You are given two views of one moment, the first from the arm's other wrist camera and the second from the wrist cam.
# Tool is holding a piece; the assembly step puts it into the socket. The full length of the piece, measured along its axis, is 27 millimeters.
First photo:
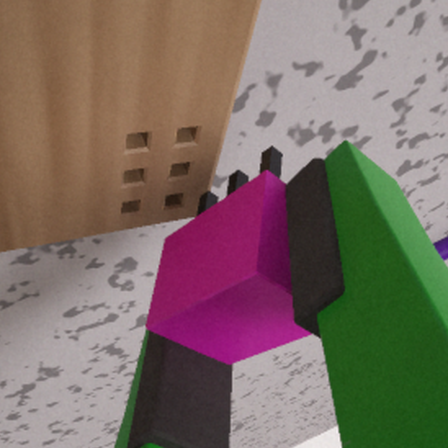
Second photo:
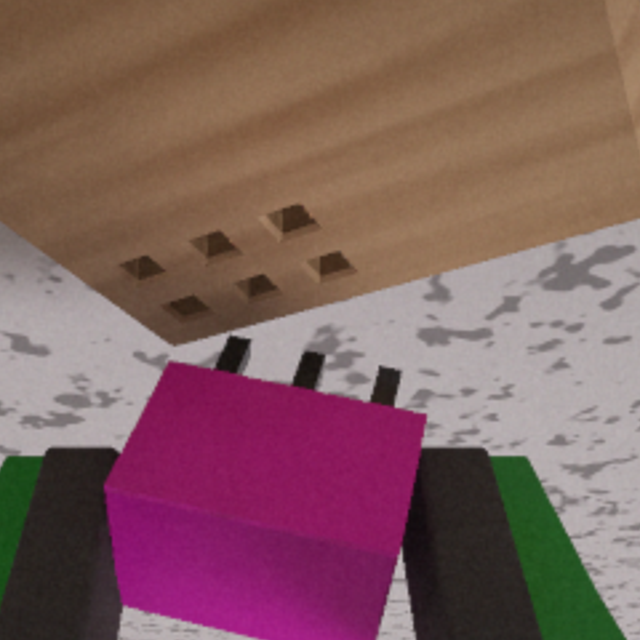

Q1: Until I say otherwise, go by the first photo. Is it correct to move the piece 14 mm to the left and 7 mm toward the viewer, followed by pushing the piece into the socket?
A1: No. Swing the piece's rear end 26° to the right and 12° away from the viewer, pivoting on its leading end. Roll it 29° anticlockwise, as seen from its rear end. Then make that move, and slide it straight in.
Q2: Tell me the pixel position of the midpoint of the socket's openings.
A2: (157, 174)
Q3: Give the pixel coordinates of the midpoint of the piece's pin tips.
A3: (256, 188)
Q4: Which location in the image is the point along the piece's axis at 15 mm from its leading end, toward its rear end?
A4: (247, 259)
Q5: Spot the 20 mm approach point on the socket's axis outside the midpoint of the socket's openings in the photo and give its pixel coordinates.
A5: (198, 273)
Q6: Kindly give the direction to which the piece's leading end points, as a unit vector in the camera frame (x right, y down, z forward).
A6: [0.09, -0.83, 0.55]
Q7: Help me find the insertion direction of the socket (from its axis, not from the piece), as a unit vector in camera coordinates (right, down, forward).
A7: [-0.38, -0.82, 0.43]
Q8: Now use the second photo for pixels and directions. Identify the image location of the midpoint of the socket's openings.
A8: (234, 270)
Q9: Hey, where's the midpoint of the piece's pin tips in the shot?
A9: (310, 390)
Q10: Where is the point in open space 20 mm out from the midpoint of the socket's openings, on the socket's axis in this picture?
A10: (232, 466)
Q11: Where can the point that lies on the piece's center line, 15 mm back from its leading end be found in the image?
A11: (276, 488)
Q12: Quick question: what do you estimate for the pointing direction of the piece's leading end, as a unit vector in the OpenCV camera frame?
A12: [0.25, -0.72, 0.65]
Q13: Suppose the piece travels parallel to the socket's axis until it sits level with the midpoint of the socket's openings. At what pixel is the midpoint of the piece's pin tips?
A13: (309, 339)
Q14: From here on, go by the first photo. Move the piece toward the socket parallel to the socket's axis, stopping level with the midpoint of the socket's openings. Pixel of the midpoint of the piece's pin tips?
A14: (243, 161)
